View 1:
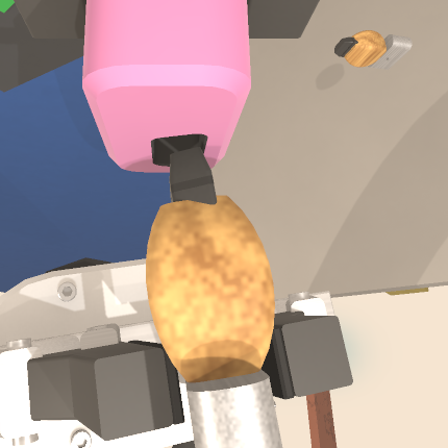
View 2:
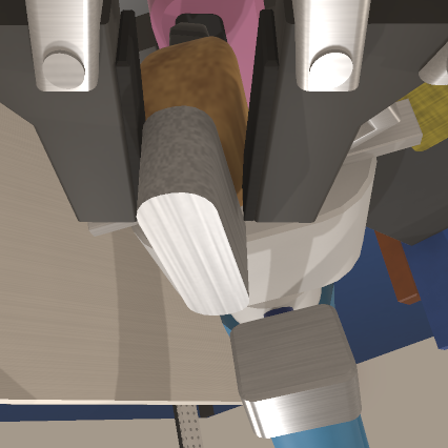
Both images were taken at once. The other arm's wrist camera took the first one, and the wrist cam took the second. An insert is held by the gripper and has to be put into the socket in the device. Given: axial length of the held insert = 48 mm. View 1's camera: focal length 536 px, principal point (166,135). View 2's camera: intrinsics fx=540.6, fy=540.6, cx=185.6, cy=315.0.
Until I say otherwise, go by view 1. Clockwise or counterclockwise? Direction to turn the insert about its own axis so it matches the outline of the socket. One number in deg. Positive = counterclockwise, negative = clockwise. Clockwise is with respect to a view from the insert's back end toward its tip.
-1
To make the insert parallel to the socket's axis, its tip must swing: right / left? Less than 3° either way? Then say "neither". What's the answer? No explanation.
right
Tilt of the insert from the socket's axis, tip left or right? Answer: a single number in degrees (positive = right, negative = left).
-9
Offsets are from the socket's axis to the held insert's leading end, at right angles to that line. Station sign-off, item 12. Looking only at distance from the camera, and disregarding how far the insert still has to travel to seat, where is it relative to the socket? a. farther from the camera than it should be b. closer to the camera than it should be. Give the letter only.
a
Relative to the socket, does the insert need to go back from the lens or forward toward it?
Forward toward the lens, 2.3 mm.
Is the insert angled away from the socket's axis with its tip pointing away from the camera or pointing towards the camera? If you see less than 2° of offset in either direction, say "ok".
ok
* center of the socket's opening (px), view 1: (177,153)
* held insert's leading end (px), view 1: (184,159)
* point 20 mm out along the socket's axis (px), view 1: (178,280)
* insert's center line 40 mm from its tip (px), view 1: (229,424)
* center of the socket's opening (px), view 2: (208,59)
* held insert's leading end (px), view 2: (200,52)
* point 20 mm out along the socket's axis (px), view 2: (226,130)
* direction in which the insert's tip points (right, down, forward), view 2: [0.01, -0.89, 0.46]
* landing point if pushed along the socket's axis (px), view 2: (199,50)
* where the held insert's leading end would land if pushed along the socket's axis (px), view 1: (184,156)
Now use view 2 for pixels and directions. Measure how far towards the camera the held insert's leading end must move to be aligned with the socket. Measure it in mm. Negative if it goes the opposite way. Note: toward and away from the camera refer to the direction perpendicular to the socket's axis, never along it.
-2.2
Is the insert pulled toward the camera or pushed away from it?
pulled
